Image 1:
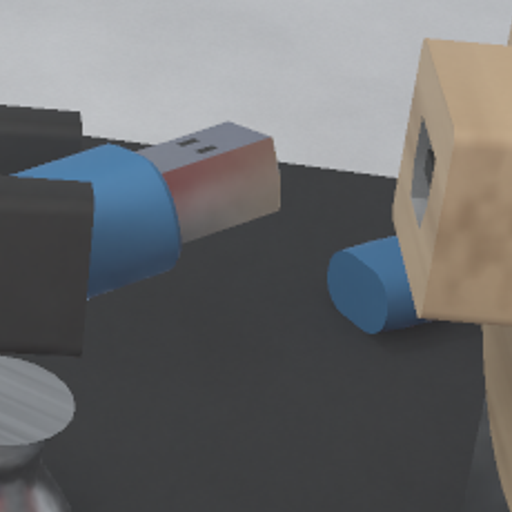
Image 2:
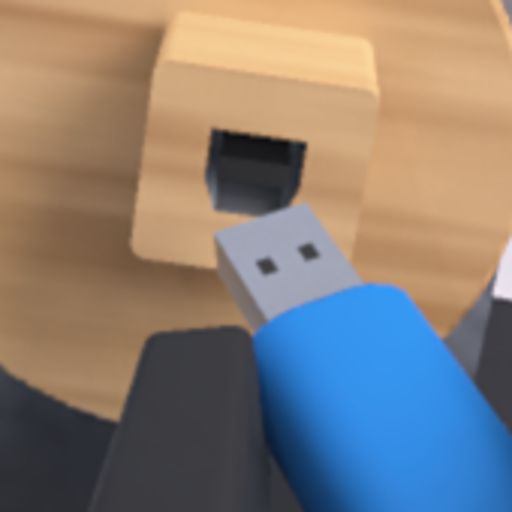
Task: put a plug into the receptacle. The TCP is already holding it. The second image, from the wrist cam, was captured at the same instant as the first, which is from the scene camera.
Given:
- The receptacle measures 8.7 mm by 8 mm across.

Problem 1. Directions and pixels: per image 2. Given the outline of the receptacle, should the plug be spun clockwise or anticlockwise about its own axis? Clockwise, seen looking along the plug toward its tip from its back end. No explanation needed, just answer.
clockwise
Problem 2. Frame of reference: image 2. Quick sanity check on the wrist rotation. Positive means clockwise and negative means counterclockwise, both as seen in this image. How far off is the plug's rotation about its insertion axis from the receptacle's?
-15°
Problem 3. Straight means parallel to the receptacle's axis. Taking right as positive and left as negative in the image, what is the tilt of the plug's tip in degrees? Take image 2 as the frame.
-26°
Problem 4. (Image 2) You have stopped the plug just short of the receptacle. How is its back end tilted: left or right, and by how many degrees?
Right, 26°
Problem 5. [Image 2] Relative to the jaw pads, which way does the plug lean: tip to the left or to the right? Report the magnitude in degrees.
left, 23°
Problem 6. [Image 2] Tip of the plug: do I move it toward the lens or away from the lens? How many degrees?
Away from the lens, 14°
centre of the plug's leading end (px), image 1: (259, 165)
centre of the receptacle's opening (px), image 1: (421, 175)
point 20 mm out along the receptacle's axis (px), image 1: (203, 155)
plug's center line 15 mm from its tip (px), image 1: (113, 214)
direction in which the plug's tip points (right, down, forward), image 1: [0.91, -0.27, 0.32]
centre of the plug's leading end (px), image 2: (261, 249)
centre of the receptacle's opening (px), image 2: (253, 175)
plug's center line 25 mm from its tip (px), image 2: (403, 468)
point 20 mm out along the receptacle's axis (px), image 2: (245, 276)
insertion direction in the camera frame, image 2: [0.00, -0.34, 0.94]
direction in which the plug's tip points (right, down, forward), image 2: [-0.41, -0.53, 0.74]
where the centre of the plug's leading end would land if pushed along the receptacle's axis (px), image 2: (266, 176)
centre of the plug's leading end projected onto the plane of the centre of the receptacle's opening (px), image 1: (423, 180)
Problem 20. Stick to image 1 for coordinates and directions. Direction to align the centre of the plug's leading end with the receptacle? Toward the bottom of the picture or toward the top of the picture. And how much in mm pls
up, 0.5 mm
